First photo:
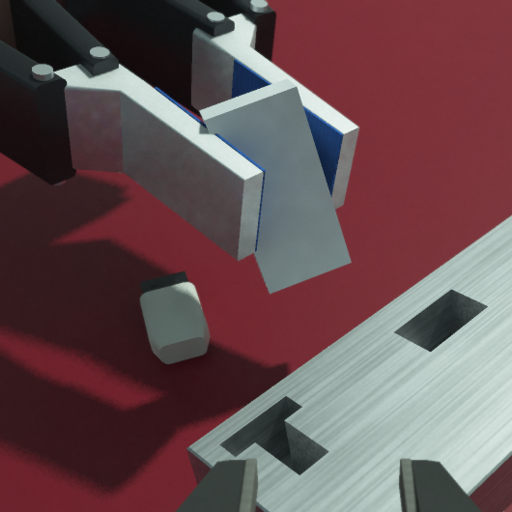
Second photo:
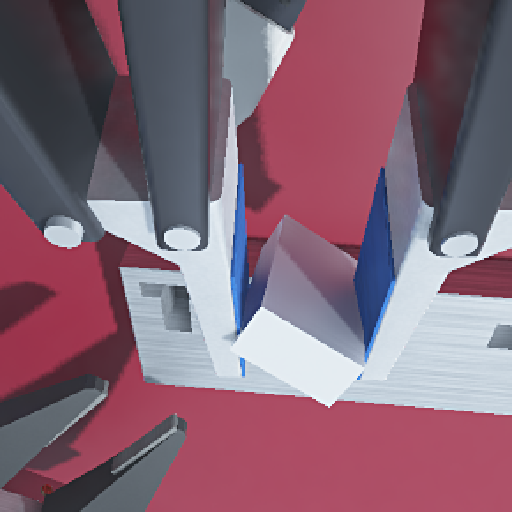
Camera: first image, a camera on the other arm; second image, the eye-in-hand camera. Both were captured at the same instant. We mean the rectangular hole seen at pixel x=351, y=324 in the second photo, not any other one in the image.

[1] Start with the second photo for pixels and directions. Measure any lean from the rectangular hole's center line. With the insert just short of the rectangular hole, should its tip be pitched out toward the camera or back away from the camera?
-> Out toward the camera

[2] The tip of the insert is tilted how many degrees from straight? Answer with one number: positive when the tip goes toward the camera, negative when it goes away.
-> -14°

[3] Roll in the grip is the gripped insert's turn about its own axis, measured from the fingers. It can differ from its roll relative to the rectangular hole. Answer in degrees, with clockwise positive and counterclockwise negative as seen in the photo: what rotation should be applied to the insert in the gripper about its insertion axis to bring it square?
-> -31°

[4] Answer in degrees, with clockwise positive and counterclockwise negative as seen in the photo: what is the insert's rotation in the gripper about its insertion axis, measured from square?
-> +31°

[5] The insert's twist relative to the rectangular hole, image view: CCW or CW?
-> CW

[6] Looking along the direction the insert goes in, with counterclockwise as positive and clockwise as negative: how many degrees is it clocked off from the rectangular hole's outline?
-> -29°

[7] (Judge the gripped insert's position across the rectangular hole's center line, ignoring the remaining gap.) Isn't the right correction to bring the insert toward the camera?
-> No

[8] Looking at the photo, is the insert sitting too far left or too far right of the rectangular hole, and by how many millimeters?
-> Too far left, 12 mm

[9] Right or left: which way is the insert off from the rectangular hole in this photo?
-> It's off to the left.
